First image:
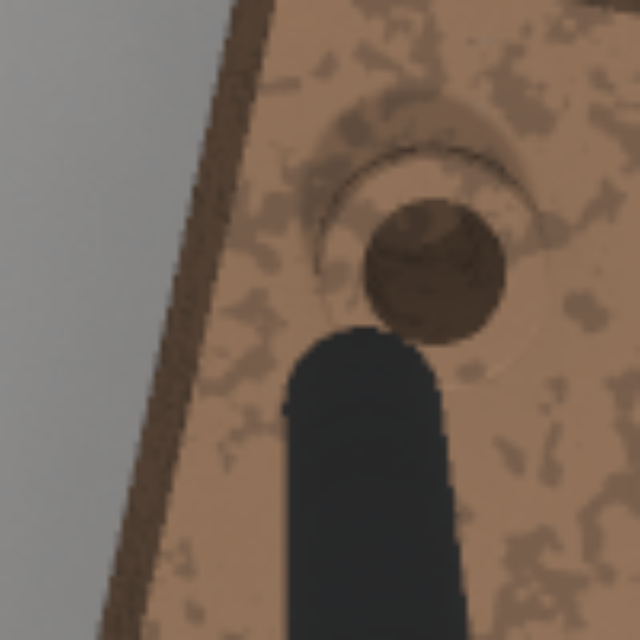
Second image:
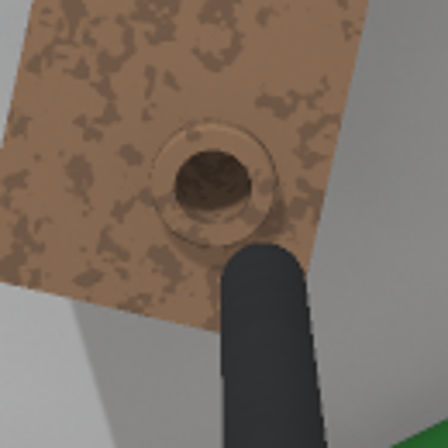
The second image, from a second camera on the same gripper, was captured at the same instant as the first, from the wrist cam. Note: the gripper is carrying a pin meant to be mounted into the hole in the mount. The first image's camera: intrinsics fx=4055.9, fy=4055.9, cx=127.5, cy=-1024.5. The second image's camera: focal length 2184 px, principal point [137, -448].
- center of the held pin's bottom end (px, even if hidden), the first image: [362, 401]
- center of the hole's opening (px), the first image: [434, 272]
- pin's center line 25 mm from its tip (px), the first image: [375, 598]
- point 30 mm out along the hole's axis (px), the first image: [475, 420]
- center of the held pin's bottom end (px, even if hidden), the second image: [263, 282]
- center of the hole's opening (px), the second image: [213, 187]
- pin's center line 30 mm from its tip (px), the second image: [271, 407]
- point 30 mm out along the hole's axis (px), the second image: [204, 306]
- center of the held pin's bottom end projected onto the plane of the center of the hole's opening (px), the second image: [264, 185]
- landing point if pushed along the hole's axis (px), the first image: [340, 278]
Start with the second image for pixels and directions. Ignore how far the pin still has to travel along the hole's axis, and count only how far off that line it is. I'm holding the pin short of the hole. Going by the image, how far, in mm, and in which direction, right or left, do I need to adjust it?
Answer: 5.3 mm, left
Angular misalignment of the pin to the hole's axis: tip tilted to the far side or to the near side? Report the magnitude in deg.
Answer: far side, 4 deg
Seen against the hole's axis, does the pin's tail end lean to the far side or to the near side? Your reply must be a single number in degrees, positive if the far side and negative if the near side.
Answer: -4
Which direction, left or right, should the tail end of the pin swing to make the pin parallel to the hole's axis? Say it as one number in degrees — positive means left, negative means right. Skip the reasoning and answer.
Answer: 1
